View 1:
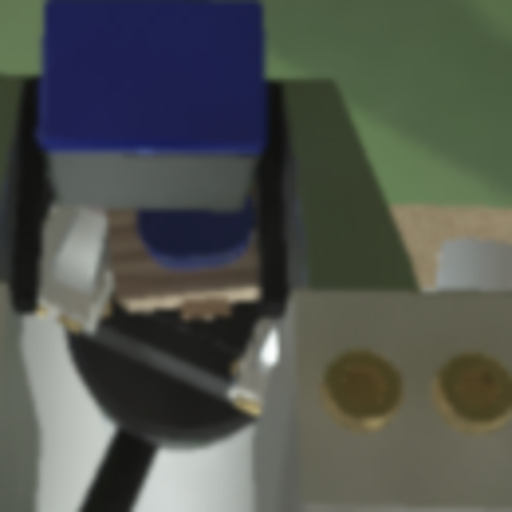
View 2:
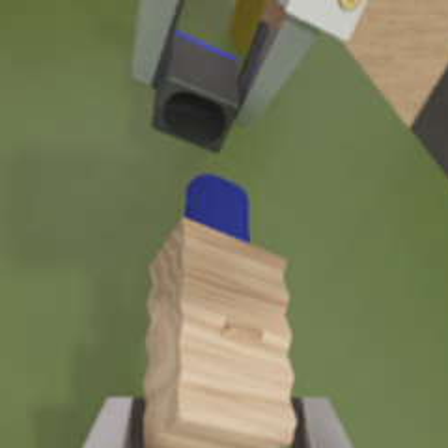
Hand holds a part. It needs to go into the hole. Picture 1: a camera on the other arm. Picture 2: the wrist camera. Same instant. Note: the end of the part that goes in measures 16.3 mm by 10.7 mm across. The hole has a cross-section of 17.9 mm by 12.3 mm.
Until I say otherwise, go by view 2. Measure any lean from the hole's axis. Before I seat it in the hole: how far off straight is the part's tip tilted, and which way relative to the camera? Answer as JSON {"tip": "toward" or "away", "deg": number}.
{"tip": "toward", "deg": 7.1}
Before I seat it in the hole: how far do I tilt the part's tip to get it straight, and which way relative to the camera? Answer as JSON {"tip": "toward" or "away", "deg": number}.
{"tip": "away", "deg": 7.1}
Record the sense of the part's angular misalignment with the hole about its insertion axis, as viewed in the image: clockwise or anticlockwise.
clockwise
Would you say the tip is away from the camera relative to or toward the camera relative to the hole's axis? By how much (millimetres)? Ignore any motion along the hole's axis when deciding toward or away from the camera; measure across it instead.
Away, 0.7 mm
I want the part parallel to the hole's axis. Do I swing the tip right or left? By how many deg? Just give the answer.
Right, 0.4°
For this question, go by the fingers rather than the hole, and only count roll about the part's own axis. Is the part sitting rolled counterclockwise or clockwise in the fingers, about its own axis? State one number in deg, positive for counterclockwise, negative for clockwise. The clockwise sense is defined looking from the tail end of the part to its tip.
-29.5
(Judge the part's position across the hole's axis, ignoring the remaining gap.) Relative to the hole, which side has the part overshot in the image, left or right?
Right
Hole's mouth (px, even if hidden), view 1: [151, 143]
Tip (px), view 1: [195, 218]
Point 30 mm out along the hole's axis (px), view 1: [150, 205]
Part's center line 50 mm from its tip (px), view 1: [199, 249]
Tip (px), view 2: [217, 194]
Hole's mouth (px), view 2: [194, 118]
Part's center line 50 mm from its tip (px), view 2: [217, 372]
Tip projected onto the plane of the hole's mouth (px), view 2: [217, 121]
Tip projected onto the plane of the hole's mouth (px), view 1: [206, 157]
